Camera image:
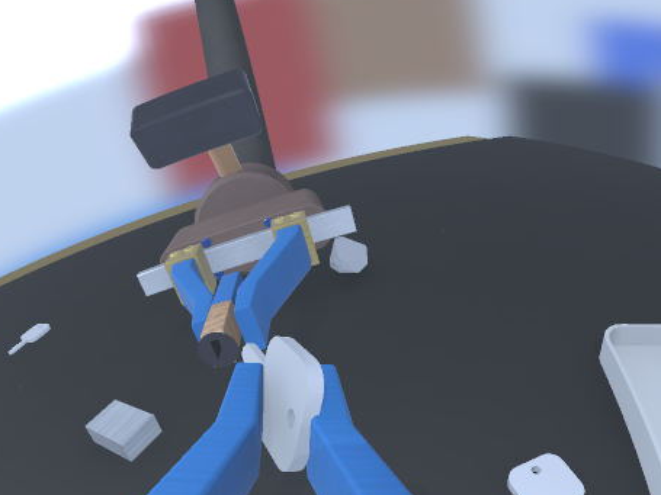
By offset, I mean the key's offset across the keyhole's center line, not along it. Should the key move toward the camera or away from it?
away
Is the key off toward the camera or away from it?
toward
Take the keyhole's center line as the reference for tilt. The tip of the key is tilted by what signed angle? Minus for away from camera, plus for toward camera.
-16°
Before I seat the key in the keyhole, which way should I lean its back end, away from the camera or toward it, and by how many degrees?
Away from the camera, by 16 degrees.
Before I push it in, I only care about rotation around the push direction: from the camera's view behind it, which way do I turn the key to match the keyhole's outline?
Counterclockwise
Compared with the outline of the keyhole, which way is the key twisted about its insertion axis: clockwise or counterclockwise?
It's twisted clockwise.
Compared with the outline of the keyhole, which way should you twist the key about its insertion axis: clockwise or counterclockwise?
Twist it counterclockwise.
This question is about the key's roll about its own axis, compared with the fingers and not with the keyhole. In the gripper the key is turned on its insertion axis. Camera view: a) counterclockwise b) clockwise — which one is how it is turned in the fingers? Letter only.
b
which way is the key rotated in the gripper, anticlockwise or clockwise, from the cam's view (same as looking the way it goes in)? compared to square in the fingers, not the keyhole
clockwise
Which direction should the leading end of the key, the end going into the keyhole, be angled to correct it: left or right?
right
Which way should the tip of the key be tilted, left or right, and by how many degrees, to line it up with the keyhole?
Right, 17 degrees
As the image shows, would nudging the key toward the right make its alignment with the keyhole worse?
Yes
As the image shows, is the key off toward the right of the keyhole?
Yes
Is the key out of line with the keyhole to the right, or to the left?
right
